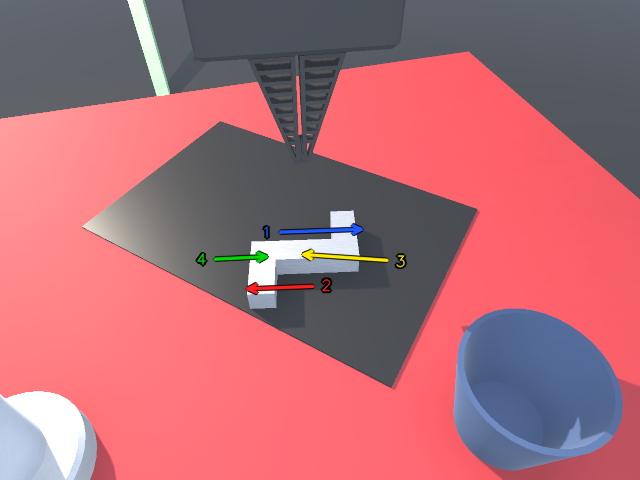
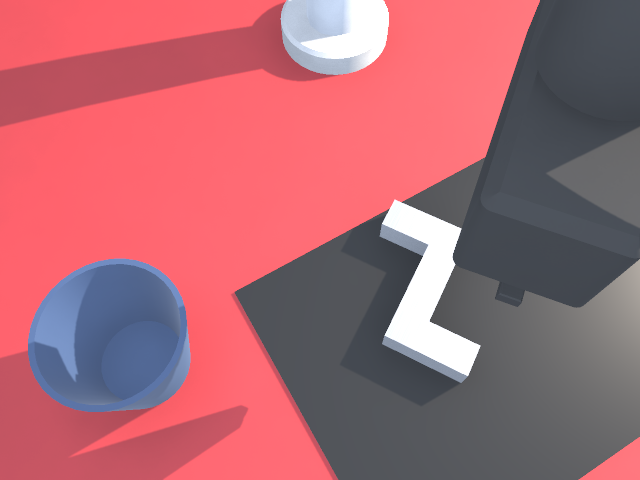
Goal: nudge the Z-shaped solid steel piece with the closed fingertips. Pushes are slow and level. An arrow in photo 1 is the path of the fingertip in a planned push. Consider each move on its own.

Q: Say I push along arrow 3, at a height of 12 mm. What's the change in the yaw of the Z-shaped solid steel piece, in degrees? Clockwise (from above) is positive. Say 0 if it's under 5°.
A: 0

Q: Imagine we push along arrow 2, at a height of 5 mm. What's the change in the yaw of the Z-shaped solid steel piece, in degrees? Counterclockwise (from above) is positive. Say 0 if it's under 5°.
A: -17

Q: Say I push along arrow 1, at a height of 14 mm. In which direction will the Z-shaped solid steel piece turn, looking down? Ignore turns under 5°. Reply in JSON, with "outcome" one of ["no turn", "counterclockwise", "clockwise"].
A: {"outcome": "clockwise"}
